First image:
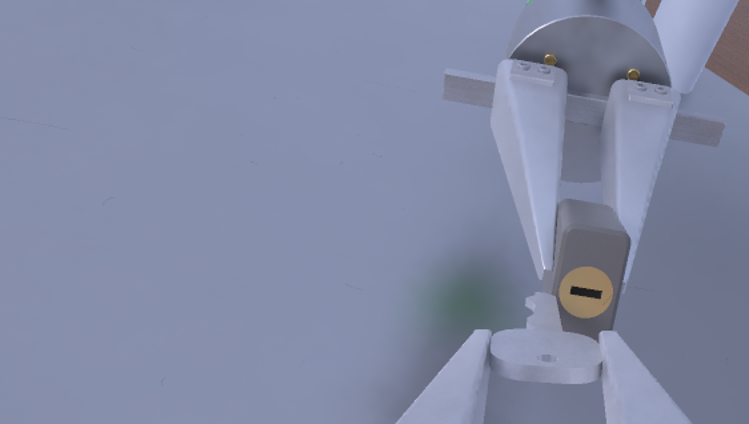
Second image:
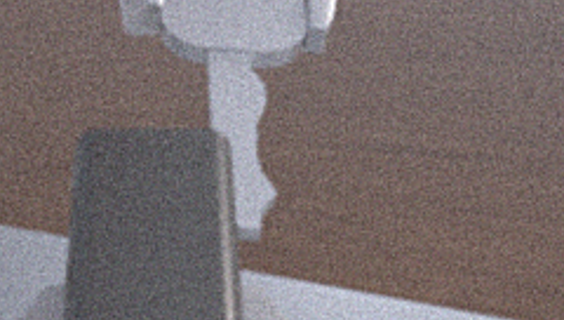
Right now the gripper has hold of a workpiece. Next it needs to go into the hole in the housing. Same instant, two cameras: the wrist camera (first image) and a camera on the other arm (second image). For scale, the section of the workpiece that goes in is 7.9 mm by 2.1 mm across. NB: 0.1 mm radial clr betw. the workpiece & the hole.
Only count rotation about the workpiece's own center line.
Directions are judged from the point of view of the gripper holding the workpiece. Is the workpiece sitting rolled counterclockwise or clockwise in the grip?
Clockwise
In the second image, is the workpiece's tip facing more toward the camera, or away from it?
Toward
